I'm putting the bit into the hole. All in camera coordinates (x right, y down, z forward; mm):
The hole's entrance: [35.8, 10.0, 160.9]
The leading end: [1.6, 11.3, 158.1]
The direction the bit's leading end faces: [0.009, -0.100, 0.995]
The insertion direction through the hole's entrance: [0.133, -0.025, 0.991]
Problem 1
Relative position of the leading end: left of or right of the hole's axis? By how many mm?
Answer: left, 33.5 mm

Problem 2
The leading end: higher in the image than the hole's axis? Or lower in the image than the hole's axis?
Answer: lower

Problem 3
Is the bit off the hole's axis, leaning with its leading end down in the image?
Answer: no

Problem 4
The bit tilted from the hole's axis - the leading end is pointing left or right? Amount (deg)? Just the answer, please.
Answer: left, 7°
